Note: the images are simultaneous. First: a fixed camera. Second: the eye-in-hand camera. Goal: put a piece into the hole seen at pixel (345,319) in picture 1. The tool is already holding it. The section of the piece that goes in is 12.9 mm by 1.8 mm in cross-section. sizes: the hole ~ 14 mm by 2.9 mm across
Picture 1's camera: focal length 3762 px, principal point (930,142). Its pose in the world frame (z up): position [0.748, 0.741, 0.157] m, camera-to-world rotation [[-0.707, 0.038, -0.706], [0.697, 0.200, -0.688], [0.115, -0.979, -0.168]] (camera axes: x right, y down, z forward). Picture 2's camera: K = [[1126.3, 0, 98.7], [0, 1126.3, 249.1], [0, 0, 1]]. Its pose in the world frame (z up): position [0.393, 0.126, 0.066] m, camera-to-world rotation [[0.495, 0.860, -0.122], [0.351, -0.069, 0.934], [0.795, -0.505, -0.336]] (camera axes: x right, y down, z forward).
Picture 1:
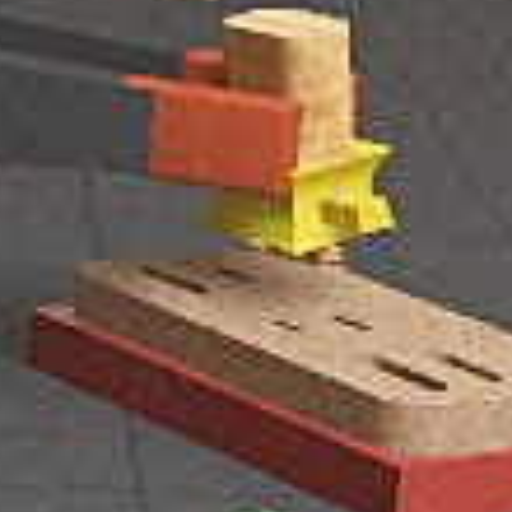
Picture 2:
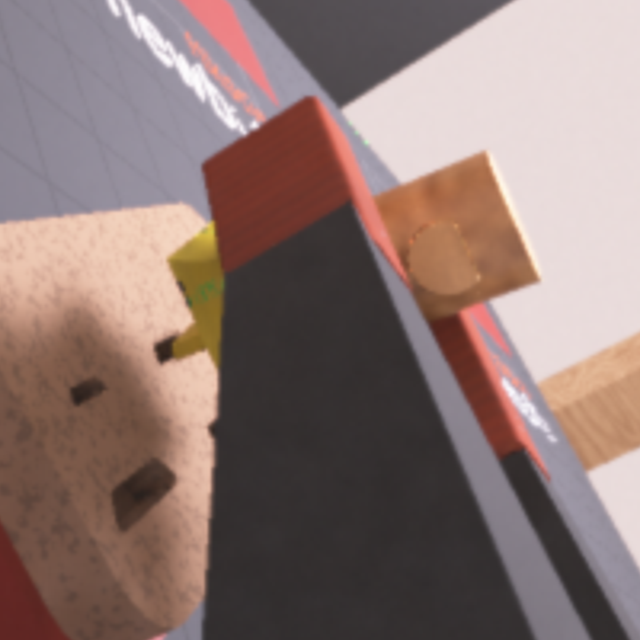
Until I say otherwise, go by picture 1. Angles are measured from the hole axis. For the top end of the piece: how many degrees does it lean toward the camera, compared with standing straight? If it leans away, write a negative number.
+5°

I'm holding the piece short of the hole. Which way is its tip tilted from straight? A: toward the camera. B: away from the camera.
B

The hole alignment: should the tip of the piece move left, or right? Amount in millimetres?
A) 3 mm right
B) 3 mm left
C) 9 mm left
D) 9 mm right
D

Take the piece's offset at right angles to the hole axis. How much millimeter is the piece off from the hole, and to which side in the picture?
9 mm to the left

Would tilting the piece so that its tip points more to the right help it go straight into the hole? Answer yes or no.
no

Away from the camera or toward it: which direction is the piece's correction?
Toward the camera.
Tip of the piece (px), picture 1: (296,259)
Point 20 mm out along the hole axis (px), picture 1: (356,197)
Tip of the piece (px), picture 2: (184,340)
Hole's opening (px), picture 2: (171,346)
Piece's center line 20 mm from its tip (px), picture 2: (342,278)
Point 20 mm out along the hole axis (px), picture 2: (301,271)
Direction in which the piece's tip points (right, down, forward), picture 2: [-0.86, 0.37, 0.35]
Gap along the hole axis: 7 mm
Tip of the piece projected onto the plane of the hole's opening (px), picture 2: (139,366)
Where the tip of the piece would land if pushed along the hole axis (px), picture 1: (292,299)
